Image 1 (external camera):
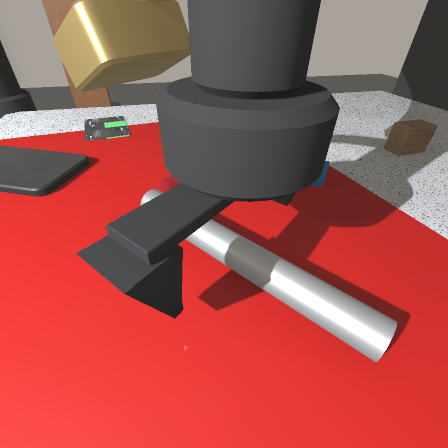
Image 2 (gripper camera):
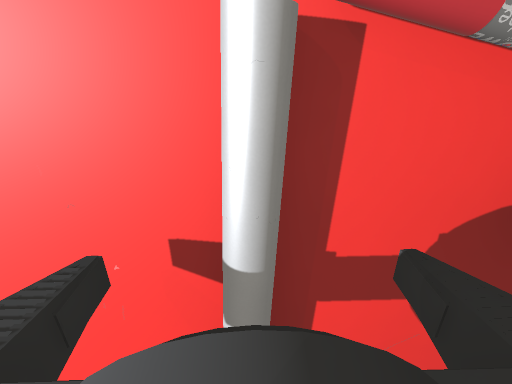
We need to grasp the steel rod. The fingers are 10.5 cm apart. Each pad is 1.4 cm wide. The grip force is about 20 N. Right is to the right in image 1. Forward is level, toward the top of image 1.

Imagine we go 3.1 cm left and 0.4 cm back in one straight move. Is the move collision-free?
Yes
